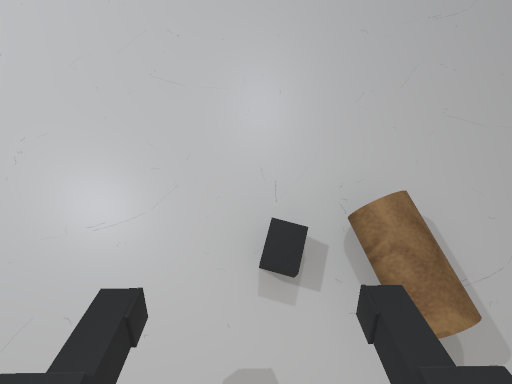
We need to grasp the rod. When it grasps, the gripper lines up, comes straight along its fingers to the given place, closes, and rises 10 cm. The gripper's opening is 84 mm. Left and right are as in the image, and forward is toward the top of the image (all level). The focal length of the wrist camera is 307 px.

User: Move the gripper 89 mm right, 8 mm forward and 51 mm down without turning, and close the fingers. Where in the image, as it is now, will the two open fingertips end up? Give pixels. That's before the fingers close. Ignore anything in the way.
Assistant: (335, 289) and (483, 287)

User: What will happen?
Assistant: It's held firmly, and lifts cleanly.

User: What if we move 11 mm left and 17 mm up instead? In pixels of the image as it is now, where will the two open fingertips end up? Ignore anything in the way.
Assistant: (96, 300) and (340, 297)

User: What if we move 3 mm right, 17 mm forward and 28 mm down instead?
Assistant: (174, 268) and (342, 266)

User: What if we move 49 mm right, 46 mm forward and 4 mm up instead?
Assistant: (269, 189) and (458, 188)

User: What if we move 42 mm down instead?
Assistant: (172, 304) and (332, 302)

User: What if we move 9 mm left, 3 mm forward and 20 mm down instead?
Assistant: (140, 295) and (322, 293)

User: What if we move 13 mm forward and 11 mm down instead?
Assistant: (157, 272) and (346, 270)

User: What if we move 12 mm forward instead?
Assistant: (149, 271) and (354, 268)
